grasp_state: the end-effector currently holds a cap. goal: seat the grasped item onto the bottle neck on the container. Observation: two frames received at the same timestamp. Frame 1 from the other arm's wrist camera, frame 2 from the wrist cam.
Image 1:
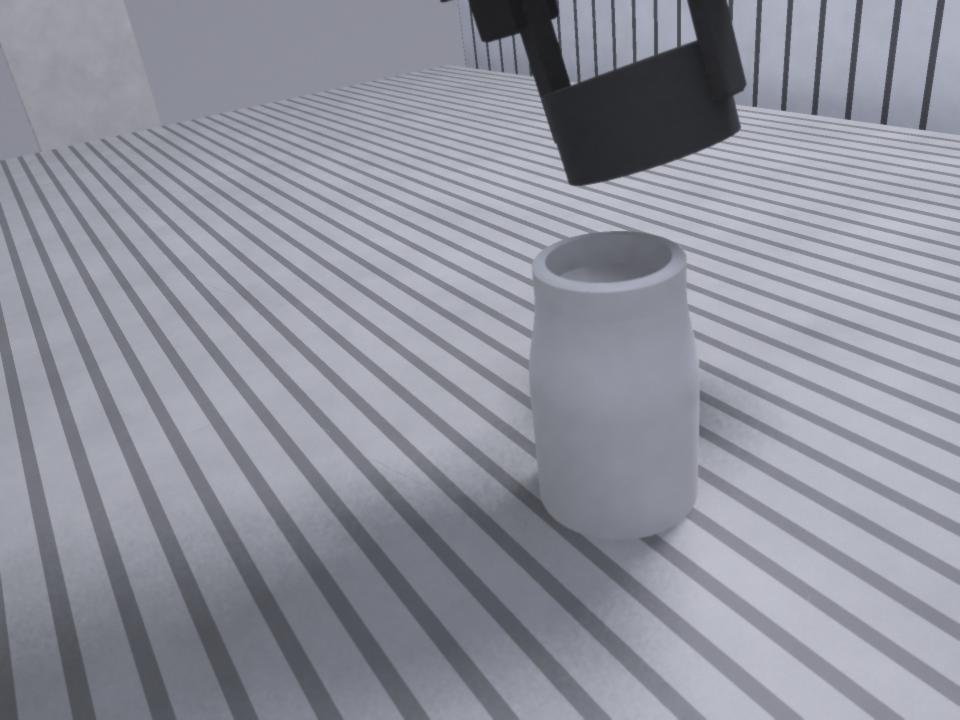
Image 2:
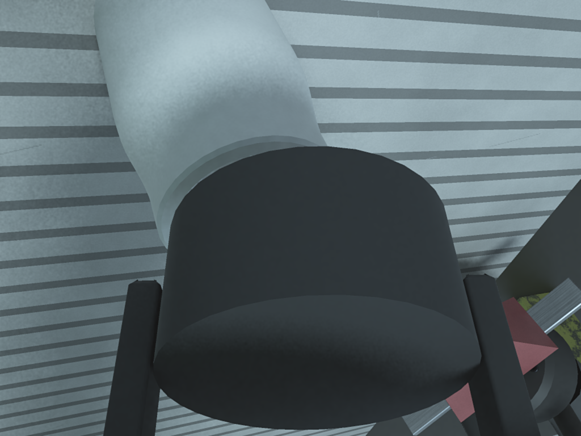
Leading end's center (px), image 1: [652, 156]
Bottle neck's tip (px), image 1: [607, 257]
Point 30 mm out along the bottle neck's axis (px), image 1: [603, 159]
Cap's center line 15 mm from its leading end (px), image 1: [638, 106]
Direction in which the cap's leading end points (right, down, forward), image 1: [0.33, 0.90, 0.28]
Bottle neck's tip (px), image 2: [253, 212]
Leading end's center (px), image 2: [308, 243]
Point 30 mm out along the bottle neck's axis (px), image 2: [293, 314]
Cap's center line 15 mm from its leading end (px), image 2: [312, 312]
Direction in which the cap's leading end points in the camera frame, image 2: [-0.02, -0.79, 0.61]
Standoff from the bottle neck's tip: 26.3 mm
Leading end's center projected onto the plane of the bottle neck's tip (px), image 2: [267, 151]
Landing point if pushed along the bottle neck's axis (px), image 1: [653, 238]

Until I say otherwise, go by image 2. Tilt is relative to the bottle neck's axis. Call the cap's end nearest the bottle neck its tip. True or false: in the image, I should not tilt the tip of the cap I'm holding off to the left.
False

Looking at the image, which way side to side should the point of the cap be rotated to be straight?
Left

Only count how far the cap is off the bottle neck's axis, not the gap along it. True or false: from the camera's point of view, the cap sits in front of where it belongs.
True

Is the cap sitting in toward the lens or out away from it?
in

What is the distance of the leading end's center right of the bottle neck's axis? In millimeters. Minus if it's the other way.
8.3
